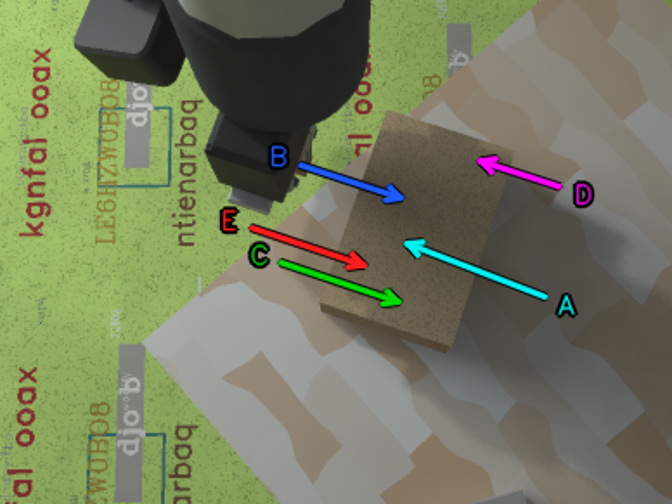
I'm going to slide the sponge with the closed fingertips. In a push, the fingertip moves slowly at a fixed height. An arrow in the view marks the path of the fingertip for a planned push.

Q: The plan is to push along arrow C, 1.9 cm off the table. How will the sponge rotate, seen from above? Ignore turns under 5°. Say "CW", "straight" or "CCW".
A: CCW
